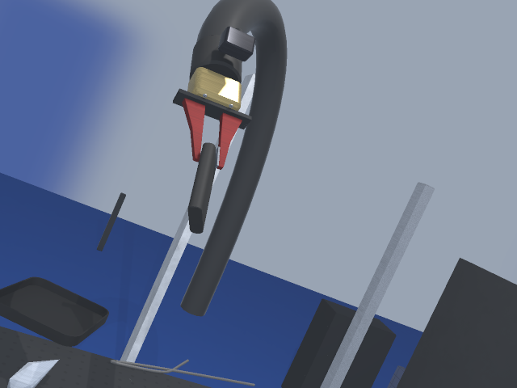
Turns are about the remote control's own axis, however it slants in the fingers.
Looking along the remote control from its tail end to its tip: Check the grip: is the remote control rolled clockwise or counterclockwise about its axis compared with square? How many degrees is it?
Clockwise, 25.6 deg
